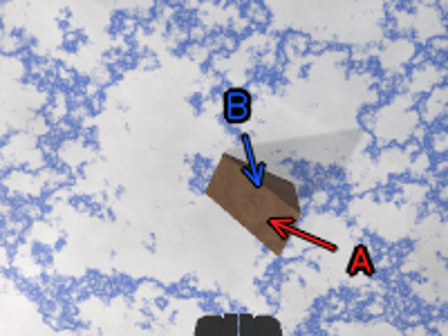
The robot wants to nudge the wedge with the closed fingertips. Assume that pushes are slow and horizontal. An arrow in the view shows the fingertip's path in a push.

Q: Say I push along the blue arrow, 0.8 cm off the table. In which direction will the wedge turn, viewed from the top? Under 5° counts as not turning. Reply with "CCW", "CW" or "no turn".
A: CCW
